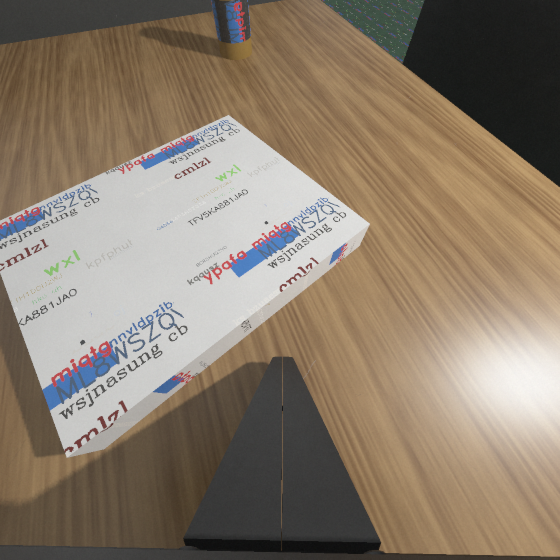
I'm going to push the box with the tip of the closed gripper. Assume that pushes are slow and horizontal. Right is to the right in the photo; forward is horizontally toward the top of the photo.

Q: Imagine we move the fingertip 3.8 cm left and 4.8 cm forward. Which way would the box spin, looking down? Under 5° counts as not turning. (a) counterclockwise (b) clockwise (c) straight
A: c

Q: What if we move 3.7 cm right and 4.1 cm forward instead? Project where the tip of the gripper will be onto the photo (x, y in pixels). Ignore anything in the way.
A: (347, 286)

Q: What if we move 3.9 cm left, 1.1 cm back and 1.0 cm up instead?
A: (195, 381)

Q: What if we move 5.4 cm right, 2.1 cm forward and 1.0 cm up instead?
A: (389, 314)

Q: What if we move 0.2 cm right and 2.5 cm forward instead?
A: (285, 313)
